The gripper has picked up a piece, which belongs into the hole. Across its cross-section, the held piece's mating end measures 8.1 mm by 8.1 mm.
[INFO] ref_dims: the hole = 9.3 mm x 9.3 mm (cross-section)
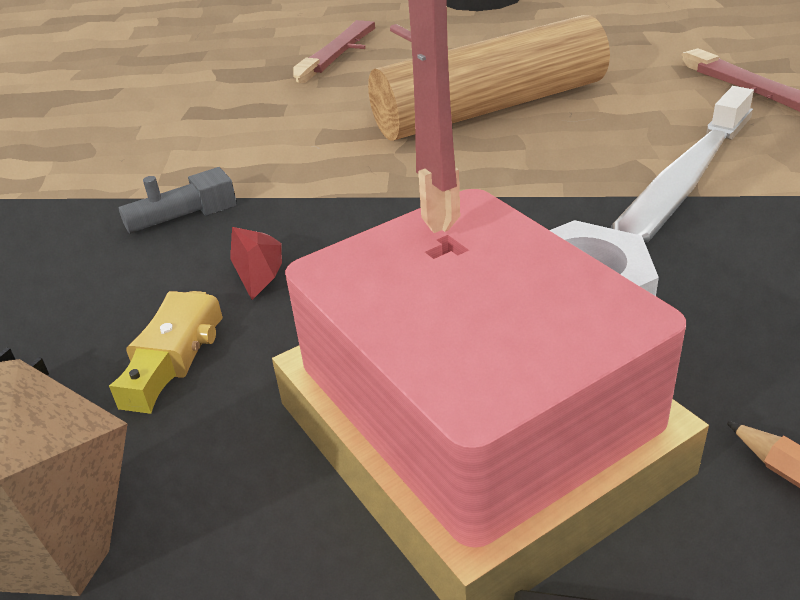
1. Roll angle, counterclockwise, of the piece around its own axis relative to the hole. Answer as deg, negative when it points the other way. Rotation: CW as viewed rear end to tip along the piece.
-3

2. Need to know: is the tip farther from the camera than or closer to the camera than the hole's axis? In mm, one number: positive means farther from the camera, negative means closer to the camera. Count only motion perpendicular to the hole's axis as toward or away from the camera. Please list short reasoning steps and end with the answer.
Tip at (438, 229), hole at (443, 248)
Gap along the axis ≈ 2.9 mm
Pushed straight in, it lands at (439, 239)
Its miss has a component of 10.0 px farther from the camera
Scale that way ≈ 2.18 px/mm
Offset = 10.0 / 2.18 = 4.6 mm
=> +4.6

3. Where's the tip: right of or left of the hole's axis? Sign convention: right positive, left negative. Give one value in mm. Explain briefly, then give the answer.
Tip at (438, 229), hole at (443, 248)
Gap along the axis ≈ 2.9 mm
Pushed straight in, it lands at (439, 239)
Its miss has a component of 4.1 px left
Scale that way ≈ 3.9 px/mm
Offset = 4.1 / 3.9 = 1.1 mm
=> -1.1

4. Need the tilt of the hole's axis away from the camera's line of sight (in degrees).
56

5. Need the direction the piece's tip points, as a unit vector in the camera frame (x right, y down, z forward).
[0.07, 0.79, 0.61]

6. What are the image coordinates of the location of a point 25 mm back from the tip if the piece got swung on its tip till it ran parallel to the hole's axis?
(434, 141)
